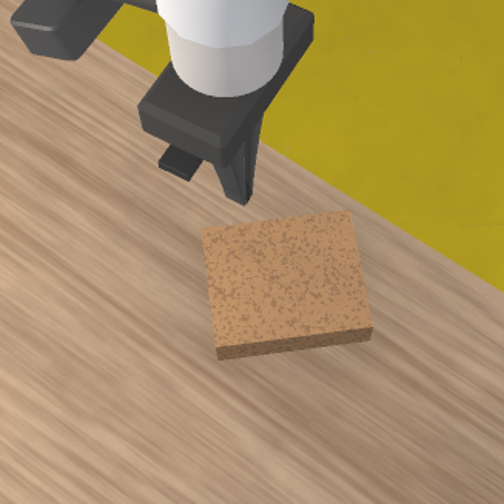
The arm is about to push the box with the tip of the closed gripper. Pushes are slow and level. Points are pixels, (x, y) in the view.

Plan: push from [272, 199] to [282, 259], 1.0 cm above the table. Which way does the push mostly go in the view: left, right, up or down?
down

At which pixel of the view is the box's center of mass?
[284, 284]

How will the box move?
It slides along with almost no turn.
